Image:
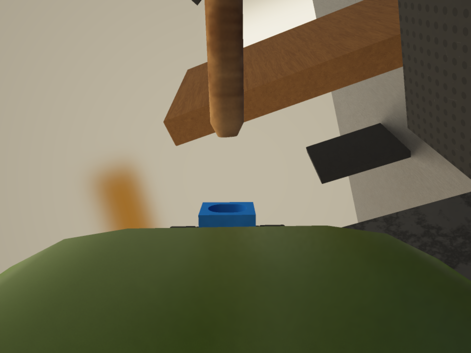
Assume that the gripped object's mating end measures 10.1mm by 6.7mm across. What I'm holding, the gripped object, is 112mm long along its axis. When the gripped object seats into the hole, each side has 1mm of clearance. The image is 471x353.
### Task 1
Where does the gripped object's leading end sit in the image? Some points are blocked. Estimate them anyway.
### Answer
[227, 135]

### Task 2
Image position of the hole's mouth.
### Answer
[227, 208]

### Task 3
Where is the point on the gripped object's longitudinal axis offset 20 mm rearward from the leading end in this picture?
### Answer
[225, 65]

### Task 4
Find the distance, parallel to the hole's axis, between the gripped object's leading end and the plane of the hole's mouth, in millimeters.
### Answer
22.2 mm

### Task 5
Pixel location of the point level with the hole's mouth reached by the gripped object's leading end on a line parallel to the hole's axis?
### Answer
[228, 206]

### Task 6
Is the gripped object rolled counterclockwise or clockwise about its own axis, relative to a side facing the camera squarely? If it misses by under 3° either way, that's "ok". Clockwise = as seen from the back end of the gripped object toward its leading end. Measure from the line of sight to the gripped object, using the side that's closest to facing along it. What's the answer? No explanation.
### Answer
counterclockwise

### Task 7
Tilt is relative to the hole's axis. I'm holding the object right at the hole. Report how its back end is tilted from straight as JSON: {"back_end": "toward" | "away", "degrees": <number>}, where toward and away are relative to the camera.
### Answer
{"back_end": "toward", "degrees": 9}

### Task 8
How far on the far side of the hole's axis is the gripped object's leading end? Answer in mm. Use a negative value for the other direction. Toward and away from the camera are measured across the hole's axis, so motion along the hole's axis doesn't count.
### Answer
1.7

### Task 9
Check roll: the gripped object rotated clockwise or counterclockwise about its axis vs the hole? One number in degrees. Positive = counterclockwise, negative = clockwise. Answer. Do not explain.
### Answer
17
